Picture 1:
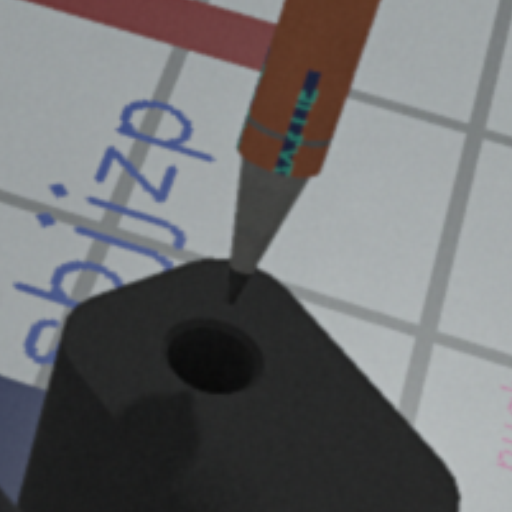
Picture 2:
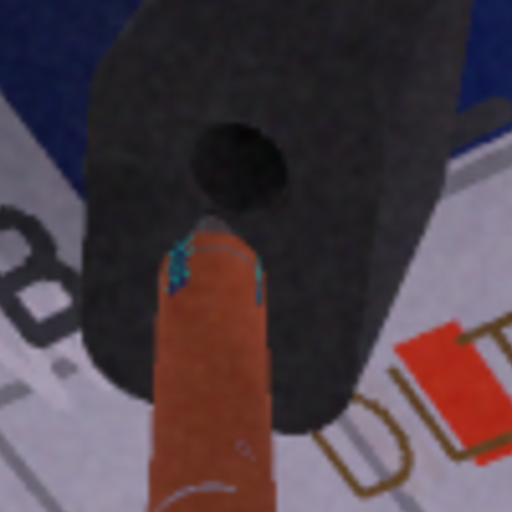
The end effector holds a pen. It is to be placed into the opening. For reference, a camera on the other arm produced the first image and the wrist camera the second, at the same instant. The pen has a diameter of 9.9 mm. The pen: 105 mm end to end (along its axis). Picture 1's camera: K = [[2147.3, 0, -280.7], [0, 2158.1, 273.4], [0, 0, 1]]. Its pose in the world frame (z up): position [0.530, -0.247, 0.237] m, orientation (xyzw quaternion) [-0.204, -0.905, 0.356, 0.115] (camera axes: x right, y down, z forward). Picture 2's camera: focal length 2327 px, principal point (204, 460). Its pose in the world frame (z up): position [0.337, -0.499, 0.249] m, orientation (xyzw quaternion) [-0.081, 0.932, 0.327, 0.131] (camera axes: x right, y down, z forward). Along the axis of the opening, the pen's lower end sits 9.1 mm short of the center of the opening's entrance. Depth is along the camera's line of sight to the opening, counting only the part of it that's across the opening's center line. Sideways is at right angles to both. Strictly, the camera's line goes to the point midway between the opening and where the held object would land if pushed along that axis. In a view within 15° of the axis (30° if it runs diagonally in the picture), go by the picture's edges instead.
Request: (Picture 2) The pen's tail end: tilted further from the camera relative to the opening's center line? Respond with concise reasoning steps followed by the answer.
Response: Leading end at (211, 214)
50 mm back along its center line: (211, 417)
If it were straight, that would be at (39, 511)
The difference has a component of 140.2 px nearer to the camera
At about 8.79 px/mm, that's 140.2 / 8.79 = 15.9 mm
Its tail end leans asin(15.9 / 50) = 19° that way, so its leading end points further from the camera
So: No

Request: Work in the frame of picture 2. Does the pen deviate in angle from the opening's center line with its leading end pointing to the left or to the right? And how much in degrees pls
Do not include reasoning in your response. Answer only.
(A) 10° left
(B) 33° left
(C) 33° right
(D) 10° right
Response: A

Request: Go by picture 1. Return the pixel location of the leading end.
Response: (229, 302)

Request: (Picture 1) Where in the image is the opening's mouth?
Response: (212, 356)

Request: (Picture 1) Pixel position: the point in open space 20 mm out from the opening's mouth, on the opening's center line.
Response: (252, 239)

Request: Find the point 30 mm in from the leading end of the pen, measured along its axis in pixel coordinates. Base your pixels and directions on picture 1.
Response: (309, 67)

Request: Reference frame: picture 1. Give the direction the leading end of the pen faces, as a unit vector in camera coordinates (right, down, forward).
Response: [-0.19, 0.88, 0.44]

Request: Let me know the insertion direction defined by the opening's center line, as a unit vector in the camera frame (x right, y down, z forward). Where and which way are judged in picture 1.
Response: [-0.06, 0.69, 0.72]

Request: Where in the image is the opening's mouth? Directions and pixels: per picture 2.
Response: (236, 172)

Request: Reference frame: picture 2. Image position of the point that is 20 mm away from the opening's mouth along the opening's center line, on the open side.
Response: (177, 272)

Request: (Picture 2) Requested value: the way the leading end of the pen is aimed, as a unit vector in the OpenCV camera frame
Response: [0.00, -0.43, 0.90]

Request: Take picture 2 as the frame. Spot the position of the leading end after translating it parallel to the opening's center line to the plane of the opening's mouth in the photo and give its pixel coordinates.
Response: (236, 169)

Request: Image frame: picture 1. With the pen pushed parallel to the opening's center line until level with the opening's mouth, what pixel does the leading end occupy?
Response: (212, 354)
